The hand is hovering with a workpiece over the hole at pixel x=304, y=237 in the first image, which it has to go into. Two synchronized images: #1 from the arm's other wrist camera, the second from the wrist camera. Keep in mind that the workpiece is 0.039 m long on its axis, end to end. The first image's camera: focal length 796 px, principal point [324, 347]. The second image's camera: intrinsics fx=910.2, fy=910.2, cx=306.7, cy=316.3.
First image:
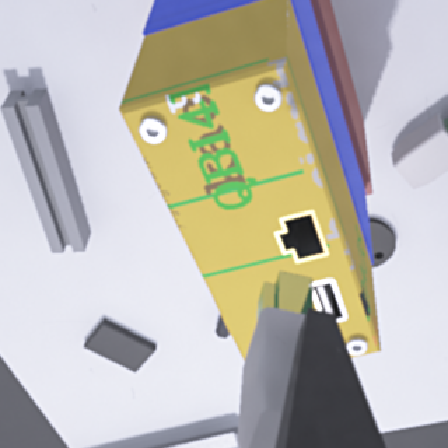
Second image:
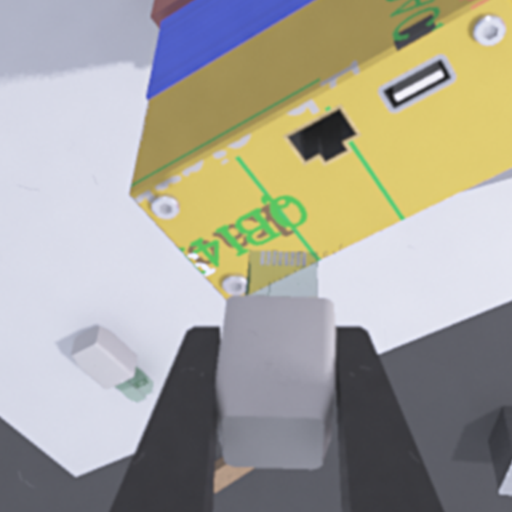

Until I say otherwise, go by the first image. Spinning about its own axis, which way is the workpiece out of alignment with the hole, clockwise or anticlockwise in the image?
It's out clockwise.
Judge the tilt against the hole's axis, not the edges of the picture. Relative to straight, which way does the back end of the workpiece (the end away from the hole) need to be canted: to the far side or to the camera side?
Far side
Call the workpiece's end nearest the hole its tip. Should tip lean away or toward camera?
toward
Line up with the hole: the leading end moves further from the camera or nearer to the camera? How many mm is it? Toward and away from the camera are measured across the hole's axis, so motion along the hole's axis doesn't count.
further, 8.7 mm
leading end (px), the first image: [288, 296]
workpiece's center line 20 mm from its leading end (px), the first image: [287, 365]
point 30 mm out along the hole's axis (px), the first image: [305, 322]
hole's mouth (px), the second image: [322, 135]
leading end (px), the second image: [283, 264]
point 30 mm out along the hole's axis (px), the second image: [328, 231]
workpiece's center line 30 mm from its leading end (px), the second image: [276, 396]
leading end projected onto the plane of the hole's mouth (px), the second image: [283, 159]
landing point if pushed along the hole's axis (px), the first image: [289, 204]
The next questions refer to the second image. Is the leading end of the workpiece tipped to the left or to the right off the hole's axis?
right
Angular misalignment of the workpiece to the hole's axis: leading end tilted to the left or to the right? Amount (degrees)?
right, 2.5°
